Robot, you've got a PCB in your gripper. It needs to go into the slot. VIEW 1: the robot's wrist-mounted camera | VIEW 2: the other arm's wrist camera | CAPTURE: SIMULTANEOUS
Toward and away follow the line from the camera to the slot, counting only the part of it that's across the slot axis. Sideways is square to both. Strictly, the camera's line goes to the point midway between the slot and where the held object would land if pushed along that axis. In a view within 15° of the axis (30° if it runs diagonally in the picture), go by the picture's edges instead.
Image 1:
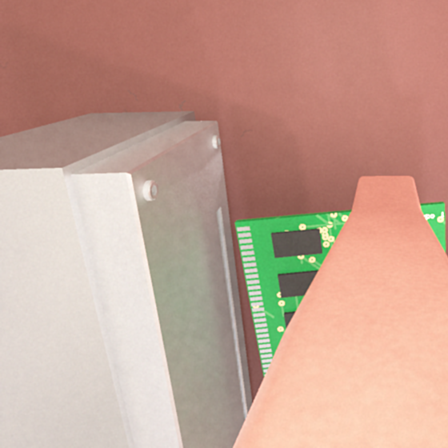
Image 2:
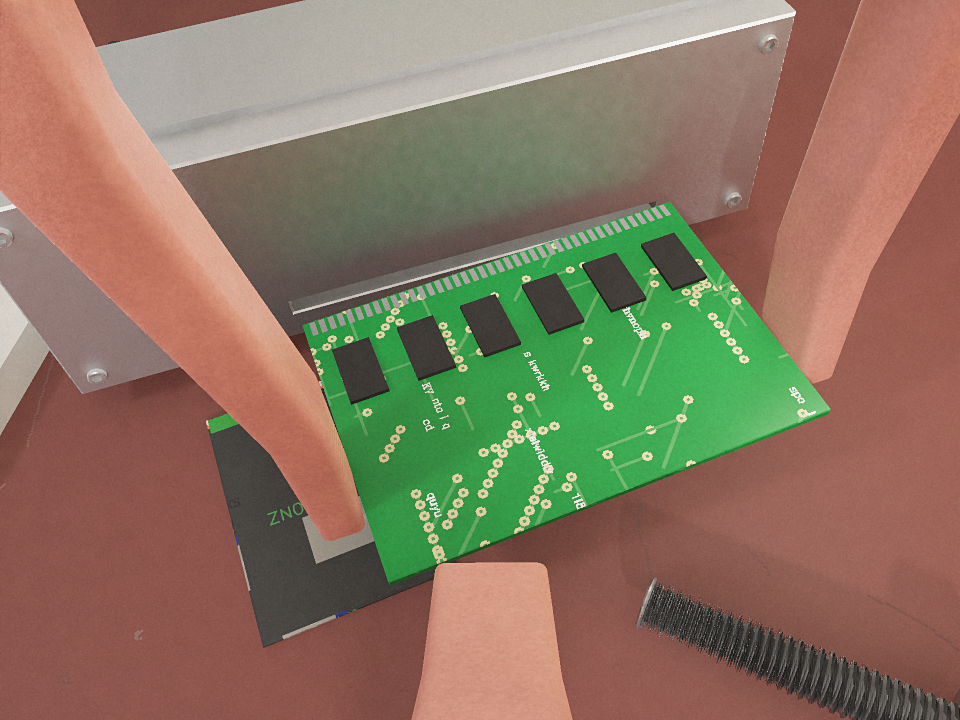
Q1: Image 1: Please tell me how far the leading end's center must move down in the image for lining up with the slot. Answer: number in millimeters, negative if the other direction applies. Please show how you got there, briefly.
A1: Leading end at (257, 341), slot at (234, 331)
Gap along the axis ≈ 9.0 mm
Pushed straight in, it lands at (229, 343)
Its miss has a component of 11.9 px down in the image
Scale that way ≈ 3.31 px/mm
Offset = 11.9 / 3.31 = 3.6 mm
Answer: -3.6

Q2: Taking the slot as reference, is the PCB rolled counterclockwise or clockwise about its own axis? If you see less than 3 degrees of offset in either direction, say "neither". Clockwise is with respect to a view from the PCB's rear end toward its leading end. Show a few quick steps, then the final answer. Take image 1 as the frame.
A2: Across its leading end, its midline runs from (236, 227) to (275, 436)
Matched to the slot, that would run from (237, 226) to (275, 438)
So it's rolled about 1° counterclockwise
Answer: neither

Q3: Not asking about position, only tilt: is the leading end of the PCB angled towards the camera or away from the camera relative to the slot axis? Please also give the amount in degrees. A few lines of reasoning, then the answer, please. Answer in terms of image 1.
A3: If it were straight, the PCB would be seen about 78° from end-on
It's seen about 76° from end-on
Its rear end leans 78 - 76 = 2° towards the camera, so its leading end points away from the camera
Answer: away, 2 degrees

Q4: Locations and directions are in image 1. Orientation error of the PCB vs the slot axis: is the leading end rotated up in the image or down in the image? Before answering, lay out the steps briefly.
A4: Leading end at (257, 341)
10 mm back along its center line: (288, 338)
If it were straight, that would be at (289, 339)
The difference has a component of 1.3 px up in the image
At about 3.35 px/mm, that's 1.3 / 3.35 = 0.4 mm
Its rear end leans asin(0.4 / 10) = 2° that way, so its leading end points down in the image
Answer: down

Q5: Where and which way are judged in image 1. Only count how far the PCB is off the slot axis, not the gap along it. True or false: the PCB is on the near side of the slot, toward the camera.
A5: True
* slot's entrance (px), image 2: (479, 256)
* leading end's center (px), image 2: (492, 263)
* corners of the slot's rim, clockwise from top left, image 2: (290, 302), (656, 201), (654, 213), (294, 312)
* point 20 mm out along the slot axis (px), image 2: (507, 318)
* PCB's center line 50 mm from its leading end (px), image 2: (590, 441)
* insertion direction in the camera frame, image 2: [-0.31, -0.75, 0.59]
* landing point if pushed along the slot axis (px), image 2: (480, 236)
